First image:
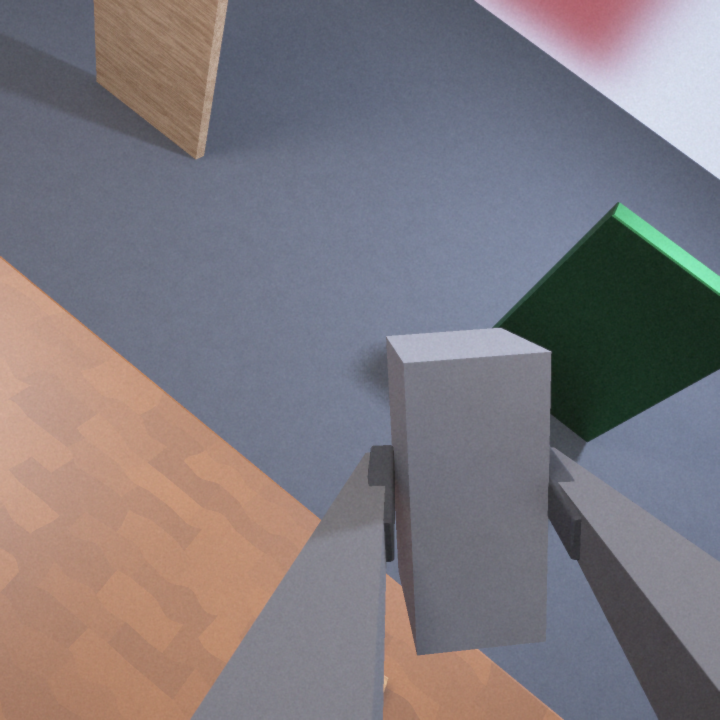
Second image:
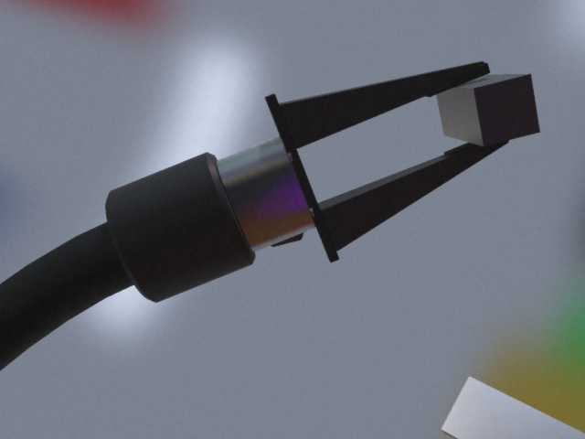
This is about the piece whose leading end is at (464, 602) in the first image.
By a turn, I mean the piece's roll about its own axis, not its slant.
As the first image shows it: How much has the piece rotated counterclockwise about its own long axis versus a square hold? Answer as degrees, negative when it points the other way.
8
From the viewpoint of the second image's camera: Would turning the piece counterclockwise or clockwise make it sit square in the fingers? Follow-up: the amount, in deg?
counterclockwise, 8 degrees
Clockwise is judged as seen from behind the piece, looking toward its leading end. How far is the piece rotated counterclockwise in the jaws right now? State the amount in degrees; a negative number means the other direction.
8
